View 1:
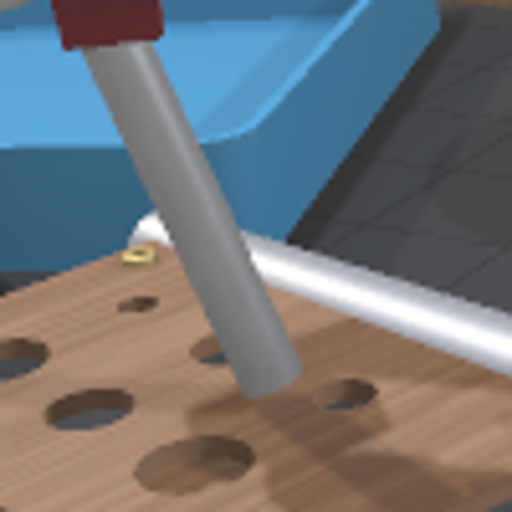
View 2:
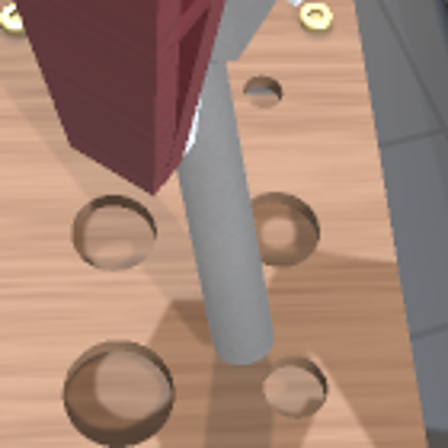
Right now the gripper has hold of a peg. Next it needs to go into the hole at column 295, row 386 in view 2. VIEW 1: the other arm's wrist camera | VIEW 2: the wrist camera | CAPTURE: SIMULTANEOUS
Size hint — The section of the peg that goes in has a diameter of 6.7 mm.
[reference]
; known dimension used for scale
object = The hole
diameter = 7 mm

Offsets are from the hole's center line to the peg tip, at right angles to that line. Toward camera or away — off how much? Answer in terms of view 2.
2.6 mm away from the camera.
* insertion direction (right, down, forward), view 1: [0.11, 0.96, 0.25]
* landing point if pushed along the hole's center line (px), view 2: [241, 349]
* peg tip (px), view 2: [243, 339]
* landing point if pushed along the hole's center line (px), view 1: [275, 401]
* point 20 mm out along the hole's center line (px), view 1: [322, 211]
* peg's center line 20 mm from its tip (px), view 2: [218, 209]

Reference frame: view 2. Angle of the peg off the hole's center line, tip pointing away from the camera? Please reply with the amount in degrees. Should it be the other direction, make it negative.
-9

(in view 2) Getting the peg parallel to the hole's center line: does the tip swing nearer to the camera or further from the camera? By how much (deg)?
9 degrees further
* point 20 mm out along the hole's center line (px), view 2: [319, 294]

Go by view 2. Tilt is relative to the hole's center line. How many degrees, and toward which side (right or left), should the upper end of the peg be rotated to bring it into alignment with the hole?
15° to the right

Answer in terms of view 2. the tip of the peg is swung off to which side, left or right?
right
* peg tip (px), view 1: [273, 380]
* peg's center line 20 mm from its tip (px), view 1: [192, 208]
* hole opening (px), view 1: [344, 394]

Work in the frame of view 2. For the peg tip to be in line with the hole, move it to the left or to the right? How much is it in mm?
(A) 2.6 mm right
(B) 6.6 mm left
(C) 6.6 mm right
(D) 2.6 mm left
C

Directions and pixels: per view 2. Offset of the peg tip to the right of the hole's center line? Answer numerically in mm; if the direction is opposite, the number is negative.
-6.6

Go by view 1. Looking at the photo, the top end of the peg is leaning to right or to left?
left

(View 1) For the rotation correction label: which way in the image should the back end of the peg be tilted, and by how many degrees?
Right, 17°
